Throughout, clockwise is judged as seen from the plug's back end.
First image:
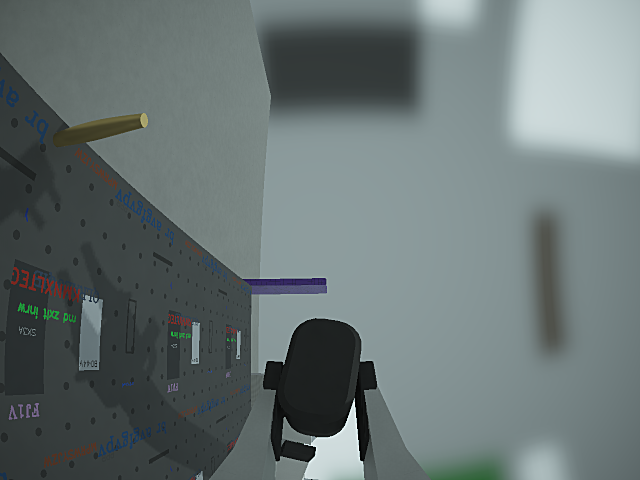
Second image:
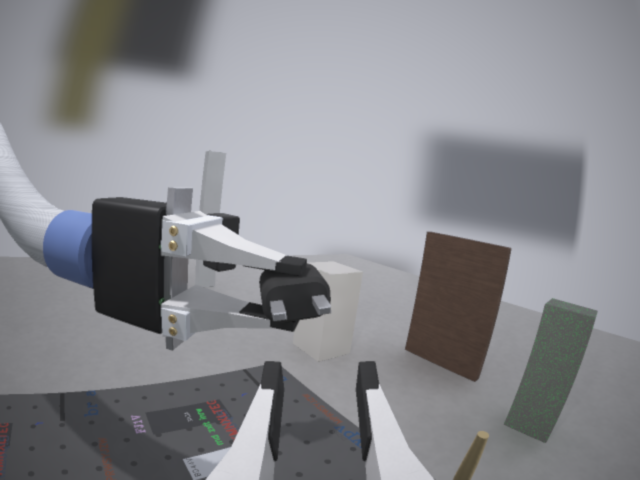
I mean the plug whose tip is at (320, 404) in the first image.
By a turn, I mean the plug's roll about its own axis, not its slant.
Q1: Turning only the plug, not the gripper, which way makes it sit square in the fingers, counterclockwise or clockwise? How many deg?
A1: counterclockwise, 11 degrees
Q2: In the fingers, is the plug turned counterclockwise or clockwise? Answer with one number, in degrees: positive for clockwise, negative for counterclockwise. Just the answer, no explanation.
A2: 11
